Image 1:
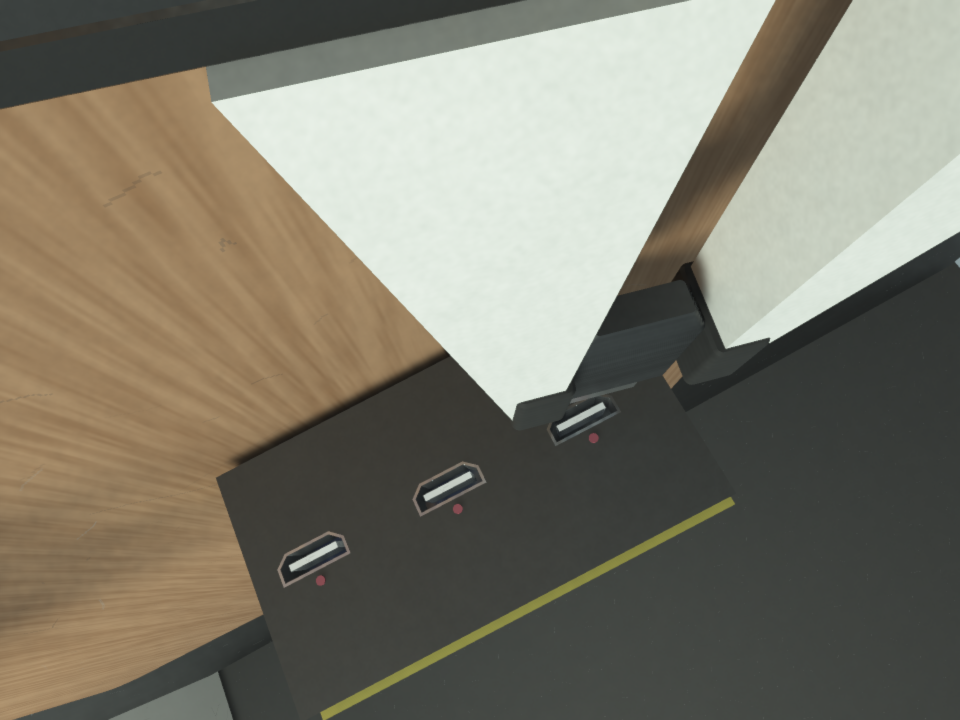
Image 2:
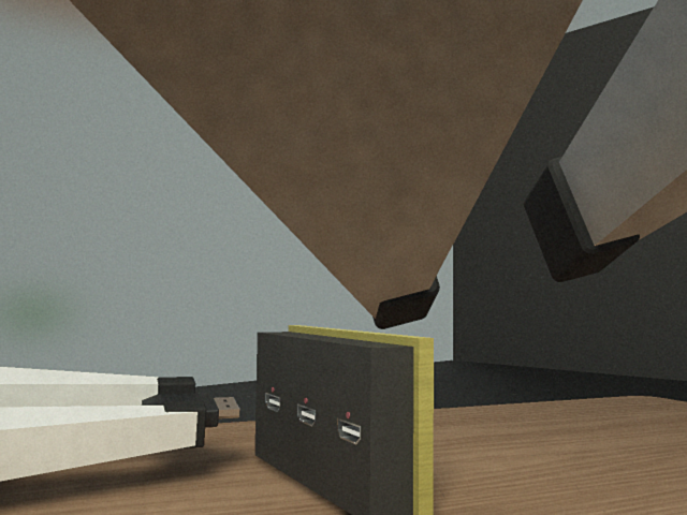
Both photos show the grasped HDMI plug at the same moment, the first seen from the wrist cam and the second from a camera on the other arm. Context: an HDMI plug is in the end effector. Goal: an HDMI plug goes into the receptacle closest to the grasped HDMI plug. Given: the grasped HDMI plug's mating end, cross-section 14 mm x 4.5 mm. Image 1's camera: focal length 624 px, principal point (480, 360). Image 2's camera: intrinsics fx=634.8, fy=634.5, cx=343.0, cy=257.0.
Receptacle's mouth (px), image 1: (581, 416)
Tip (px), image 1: (595, 385)
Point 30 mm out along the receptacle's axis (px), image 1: (586, 382)
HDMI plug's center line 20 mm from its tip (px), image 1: (615, 349)
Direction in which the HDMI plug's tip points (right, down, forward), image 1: [0.00, 0.33, 0.94]
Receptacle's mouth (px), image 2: (272, 402)
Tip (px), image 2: (236, 408)
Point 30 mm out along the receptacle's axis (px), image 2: (202, 407)
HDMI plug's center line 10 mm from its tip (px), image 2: (212, 409)
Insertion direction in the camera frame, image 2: [0.88, 0.04, 0.48]
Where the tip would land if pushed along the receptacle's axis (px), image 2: (269, 405)
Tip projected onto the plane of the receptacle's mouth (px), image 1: (591, 401)
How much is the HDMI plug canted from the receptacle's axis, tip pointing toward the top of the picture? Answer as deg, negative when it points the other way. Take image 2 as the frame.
-2
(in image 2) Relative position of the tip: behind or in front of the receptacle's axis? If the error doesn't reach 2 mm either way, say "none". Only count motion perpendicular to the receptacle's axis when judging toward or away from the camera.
Behind
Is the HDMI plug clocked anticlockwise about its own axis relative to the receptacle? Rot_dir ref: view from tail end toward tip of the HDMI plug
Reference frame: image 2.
No
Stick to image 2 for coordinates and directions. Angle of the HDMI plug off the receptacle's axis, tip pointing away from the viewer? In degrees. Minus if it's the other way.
-7
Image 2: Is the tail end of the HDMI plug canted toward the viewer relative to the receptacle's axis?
No
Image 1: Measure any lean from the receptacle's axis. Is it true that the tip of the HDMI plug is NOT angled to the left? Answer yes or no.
no
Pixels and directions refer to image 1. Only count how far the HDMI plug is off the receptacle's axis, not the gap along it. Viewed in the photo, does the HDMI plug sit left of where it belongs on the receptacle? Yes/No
No
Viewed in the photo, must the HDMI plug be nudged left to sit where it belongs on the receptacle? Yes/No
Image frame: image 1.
Yes
